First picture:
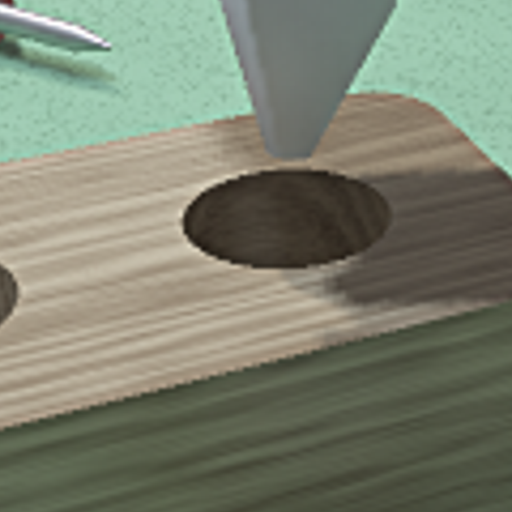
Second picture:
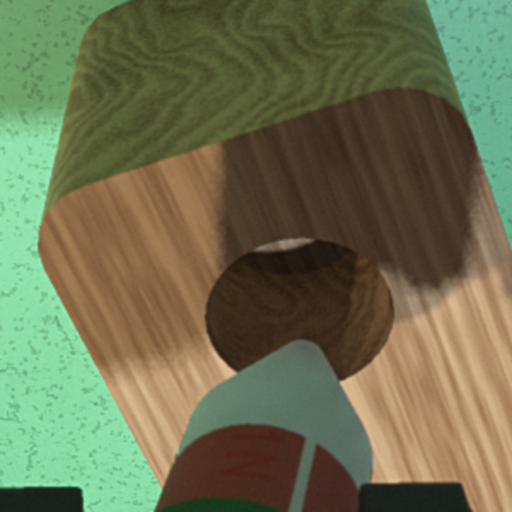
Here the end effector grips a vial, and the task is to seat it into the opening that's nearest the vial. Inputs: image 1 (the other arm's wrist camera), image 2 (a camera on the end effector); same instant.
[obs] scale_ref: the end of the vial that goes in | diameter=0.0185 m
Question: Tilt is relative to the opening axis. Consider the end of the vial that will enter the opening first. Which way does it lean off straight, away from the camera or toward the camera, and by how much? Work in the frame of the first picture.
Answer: Toward the camera, 12°

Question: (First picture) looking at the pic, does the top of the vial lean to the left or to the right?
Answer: right

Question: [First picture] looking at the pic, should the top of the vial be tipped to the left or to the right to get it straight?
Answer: left

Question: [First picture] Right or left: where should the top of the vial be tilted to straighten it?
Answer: left
